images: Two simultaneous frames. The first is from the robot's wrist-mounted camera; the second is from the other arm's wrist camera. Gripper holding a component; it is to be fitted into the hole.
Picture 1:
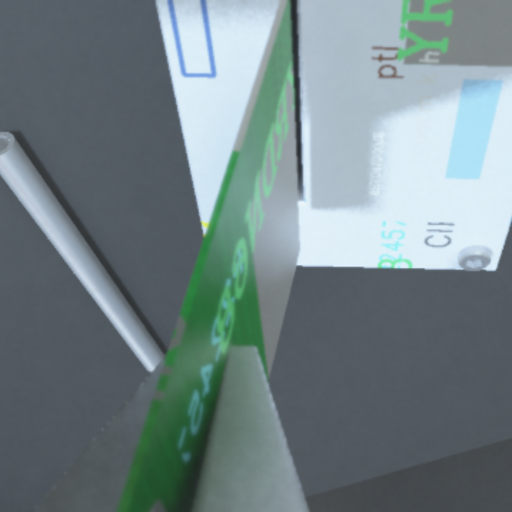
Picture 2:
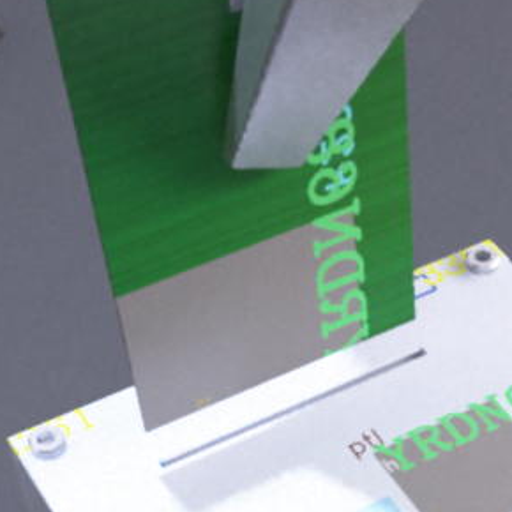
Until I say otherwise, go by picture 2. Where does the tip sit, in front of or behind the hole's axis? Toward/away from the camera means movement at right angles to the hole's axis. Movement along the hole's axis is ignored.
in front
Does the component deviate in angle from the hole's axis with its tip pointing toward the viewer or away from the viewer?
toward
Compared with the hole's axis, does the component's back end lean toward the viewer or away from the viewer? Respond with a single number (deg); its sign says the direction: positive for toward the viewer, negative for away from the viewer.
-8
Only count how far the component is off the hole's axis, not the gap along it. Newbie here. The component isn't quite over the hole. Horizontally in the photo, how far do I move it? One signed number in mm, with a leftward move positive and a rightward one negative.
-1.8 mm
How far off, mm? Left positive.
1.8 mm
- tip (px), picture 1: (293,143)
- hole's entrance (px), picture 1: (295,91)
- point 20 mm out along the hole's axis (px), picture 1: (289,188)
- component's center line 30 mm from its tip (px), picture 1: (250,303)
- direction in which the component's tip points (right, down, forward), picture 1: [0.17, -0.85, 0.50]
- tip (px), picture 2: (284,374)
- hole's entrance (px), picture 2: (295,405)
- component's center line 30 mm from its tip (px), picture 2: (265,224)
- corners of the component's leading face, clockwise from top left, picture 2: (151,428), (406,320), (409,323), (154,431)
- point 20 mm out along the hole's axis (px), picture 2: (292,324)
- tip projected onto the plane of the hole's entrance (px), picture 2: (285,410)
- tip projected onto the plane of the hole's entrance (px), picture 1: (295,101)
